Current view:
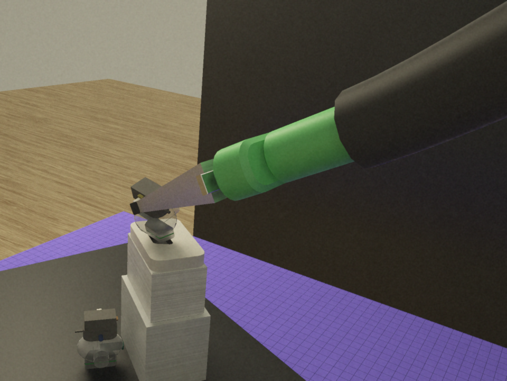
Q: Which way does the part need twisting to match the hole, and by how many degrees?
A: Clockwise, 24°
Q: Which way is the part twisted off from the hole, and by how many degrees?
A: Counterclockwise, 24°
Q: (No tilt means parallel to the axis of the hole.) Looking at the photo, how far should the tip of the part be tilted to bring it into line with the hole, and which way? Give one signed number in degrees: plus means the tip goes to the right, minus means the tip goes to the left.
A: -11°
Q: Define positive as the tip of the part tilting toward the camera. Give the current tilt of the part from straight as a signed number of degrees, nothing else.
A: -18
